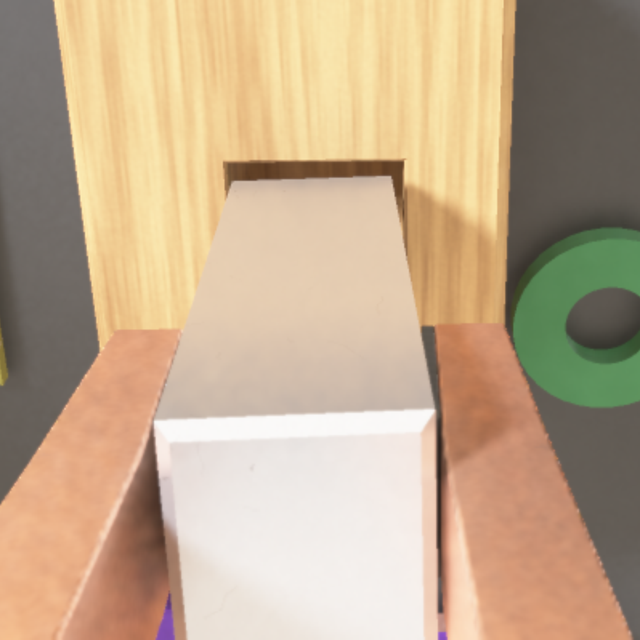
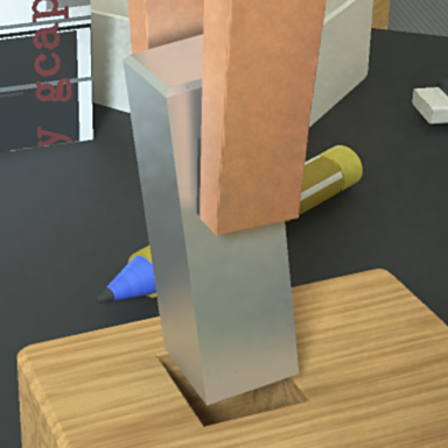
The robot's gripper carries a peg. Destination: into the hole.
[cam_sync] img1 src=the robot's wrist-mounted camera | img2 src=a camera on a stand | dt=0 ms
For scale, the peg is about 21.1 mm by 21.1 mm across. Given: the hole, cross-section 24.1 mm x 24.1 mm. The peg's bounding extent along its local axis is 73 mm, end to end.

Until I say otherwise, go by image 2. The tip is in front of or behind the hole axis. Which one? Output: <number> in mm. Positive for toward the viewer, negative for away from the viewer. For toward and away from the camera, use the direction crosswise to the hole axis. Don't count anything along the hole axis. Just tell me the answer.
0
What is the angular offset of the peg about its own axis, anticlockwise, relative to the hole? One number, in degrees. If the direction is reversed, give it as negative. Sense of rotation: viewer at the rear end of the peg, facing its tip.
1
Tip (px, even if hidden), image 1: (315, 250)
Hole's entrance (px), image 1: (318, 243)
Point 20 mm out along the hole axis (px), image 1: (309, 309)
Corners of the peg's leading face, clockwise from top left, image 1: (242, 187), (381, 182), (385, 311), (251, 317)
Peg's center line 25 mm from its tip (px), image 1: (312, 317)
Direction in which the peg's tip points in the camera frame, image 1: [-0.04, -0.32, 0.95]
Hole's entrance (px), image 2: (231, 376)
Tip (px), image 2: (230, 364)
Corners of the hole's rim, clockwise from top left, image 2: (157, 354), (255, 332), (309, 399), (204, 425)
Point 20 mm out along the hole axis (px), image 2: (233, 299)
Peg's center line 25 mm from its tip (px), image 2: (218, 267)
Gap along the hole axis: 3 mm
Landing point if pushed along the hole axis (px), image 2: (229, 377)
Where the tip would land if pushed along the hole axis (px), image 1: (316, 241)
